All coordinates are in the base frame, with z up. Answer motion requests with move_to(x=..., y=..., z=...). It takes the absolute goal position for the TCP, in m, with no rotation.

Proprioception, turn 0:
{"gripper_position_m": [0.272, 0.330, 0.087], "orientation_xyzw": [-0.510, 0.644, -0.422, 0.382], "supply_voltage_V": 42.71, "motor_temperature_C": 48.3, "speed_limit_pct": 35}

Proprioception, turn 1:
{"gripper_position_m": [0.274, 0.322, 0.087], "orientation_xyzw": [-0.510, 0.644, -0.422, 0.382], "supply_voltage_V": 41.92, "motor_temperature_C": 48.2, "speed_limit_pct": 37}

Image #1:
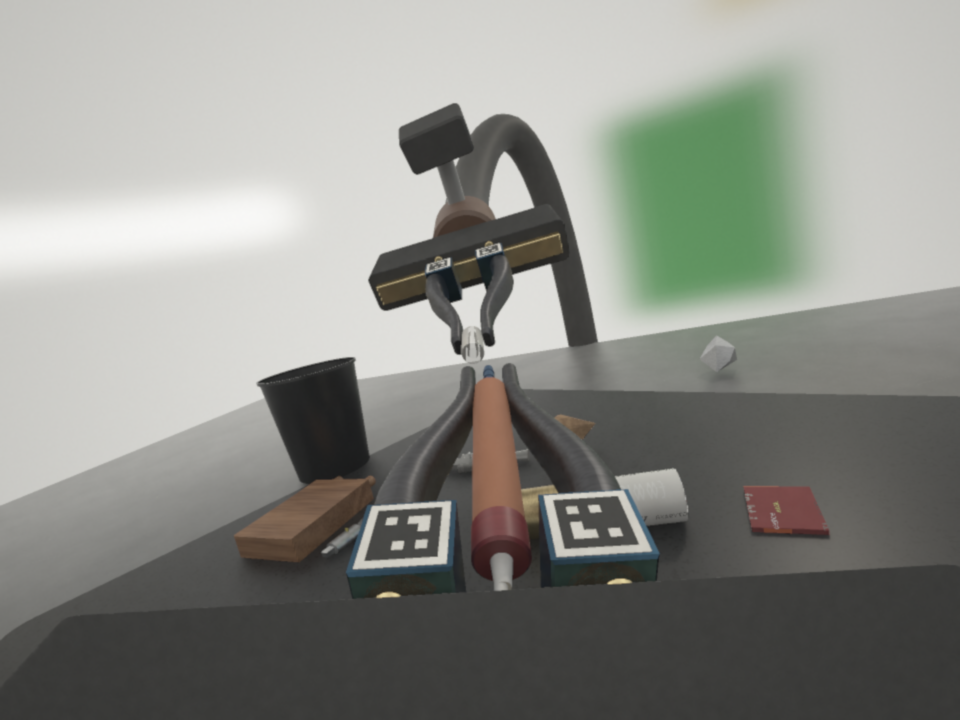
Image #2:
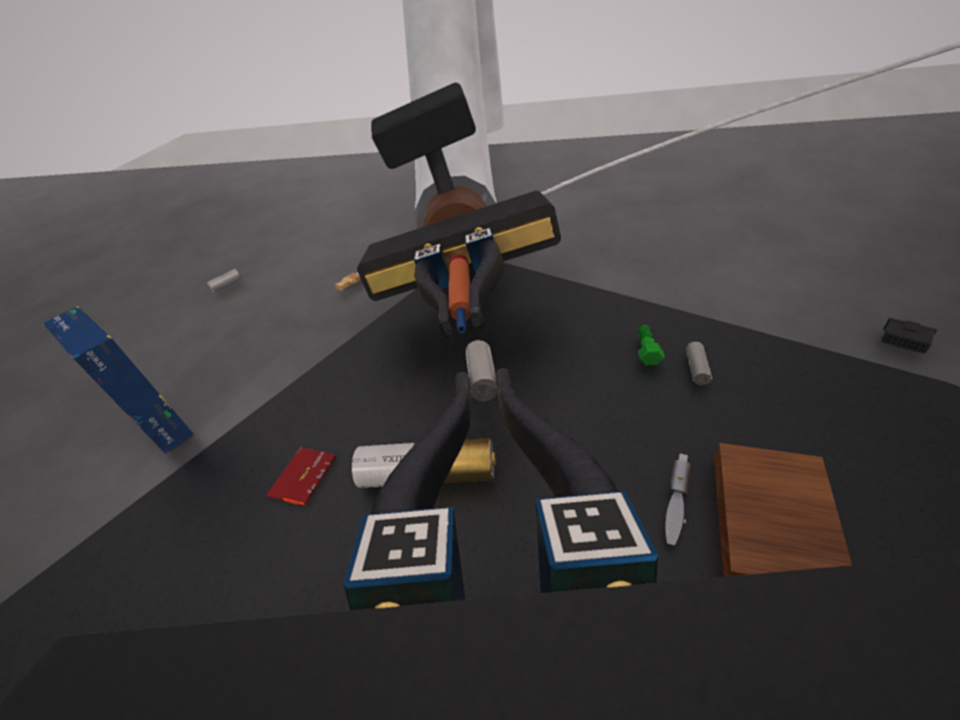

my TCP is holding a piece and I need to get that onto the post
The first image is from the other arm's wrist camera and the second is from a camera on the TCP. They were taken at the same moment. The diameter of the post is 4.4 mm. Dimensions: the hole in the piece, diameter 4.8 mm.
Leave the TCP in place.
move_to(x=0.274, y=0.322, z=0.087)
